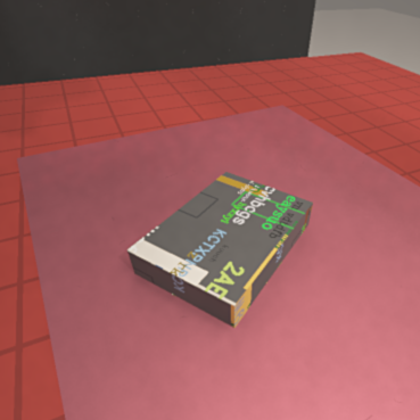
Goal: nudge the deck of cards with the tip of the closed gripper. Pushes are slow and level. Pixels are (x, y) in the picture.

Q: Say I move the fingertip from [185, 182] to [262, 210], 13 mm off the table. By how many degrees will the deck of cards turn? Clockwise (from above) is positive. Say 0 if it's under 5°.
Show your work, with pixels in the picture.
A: In the picture, it goes mostly right.
The center of mass is at [229, 235]. Projected to the push's height, it's at [229, 229].
The push's line passes above the center of mass.
Pushing right, above the center of mass, turns it clockwise.
Answer: 40
